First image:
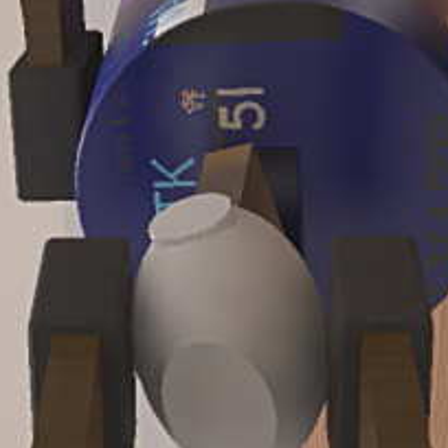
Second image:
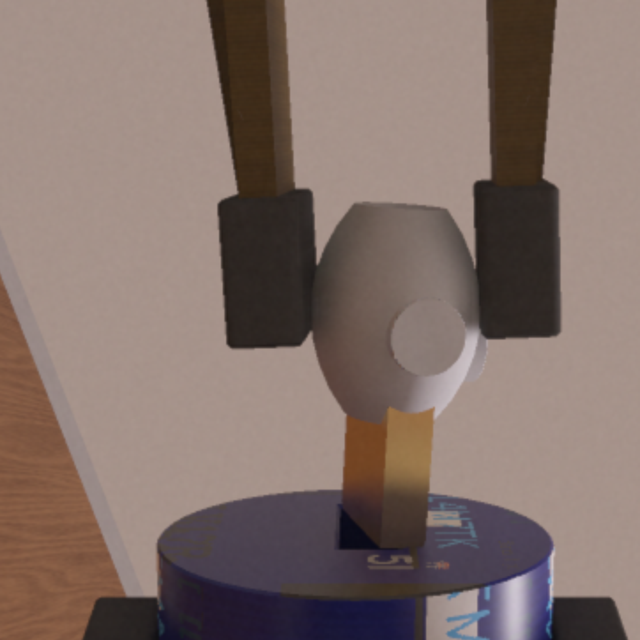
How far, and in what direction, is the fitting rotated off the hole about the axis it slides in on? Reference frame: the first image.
14 degrees counterclockwise
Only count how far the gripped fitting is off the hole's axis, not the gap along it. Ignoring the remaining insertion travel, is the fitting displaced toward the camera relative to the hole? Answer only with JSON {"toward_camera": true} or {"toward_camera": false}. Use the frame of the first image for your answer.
{"toward_camera": true}
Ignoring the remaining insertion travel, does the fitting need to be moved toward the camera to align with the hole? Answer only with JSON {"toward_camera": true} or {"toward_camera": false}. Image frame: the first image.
{"toward_camera": false}
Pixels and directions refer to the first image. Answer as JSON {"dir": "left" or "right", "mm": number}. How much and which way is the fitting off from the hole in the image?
{"dir": "left", "mm": 1.8}
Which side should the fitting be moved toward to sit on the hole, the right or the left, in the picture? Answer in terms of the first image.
right
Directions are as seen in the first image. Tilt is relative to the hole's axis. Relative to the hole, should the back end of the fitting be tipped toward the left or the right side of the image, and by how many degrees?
Toward the right side, 3 degrees
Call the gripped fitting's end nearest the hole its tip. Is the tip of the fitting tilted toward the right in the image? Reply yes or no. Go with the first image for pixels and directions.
yes
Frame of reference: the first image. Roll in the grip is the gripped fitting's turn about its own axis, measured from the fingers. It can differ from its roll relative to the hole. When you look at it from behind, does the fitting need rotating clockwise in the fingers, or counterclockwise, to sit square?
clockwise
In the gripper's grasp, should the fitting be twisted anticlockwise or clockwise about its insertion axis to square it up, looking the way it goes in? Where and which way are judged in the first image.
Clockwise
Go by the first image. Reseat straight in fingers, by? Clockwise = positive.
+18°
